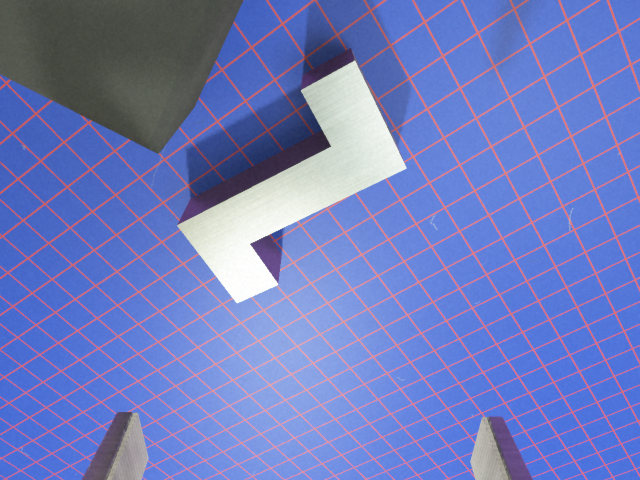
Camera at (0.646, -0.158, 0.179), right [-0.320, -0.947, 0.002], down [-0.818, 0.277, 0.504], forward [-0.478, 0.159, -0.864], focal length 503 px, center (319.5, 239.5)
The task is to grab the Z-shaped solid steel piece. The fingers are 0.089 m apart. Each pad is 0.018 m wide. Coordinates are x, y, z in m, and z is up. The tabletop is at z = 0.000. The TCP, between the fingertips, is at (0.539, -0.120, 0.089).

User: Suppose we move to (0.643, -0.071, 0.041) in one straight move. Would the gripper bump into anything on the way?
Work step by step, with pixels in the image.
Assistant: Path of the gripper's tip: (310, 437) to (8, 78)
Height above the table: 0.089 m to 0.041 m
After 0.116 m, a finger hits the mallet at (191, 76).
Answer: Yes.
